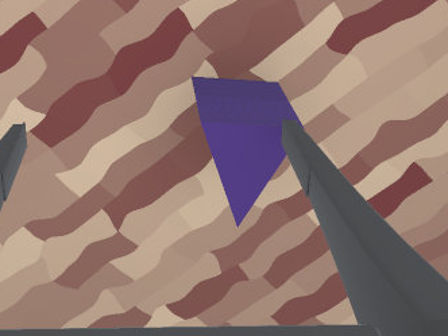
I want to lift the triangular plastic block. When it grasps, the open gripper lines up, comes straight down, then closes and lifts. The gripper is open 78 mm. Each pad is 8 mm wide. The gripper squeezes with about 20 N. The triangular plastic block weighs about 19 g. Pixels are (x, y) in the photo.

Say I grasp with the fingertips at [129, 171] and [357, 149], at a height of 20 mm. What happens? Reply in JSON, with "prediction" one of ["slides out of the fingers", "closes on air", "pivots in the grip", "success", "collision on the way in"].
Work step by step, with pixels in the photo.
Way in: clear.
The fingers overlap it by 14 mm from their tips.
Width at the pads: 16 mm
Once gripped, the pads press on it about 25° from head-on.
Weight: about 19 g
Center of mass: [238, 133], 9 mm horizontally from the middle of where it's gripped
The pads can hold that.
Answer: {"prediction": "success"}
